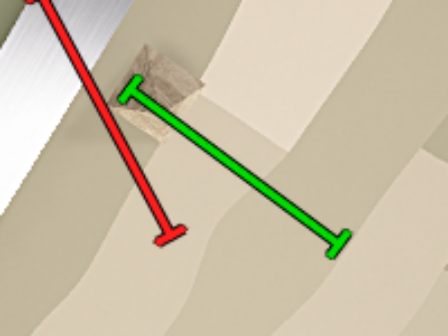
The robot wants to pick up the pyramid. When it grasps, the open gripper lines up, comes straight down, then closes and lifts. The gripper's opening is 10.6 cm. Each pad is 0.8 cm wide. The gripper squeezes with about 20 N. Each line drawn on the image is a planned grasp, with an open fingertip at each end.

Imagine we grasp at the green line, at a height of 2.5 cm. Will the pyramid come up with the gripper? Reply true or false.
true
